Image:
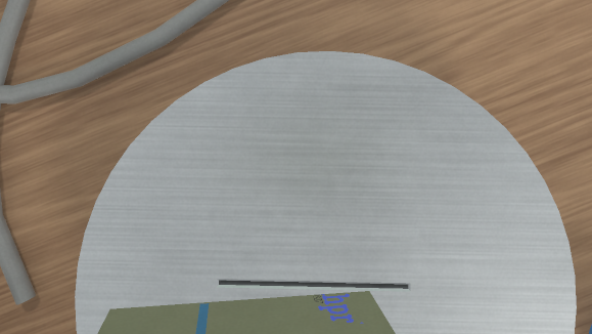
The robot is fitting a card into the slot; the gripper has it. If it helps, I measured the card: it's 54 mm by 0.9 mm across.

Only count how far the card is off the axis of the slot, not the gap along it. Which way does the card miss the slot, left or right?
left

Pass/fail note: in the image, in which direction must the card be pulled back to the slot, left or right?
Right

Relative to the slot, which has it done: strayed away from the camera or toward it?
toward

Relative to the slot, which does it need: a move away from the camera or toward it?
away

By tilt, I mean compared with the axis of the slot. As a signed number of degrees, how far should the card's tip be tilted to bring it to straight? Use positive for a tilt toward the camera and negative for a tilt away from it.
+4°

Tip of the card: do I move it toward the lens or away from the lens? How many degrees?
Toward the lens, 4°
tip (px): [245, 301]
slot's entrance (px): [313, 285]
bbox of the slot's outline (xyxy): [221, 281, 405, 289]
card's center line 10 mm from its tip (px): [246, 321]
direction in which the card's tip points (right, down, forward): [-0.19, 0.01, 0.98]

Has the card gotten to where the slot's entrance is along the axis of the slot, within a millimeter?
no
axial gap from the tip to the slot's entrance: 43 mm
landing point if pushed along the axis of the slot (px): [272, 241]
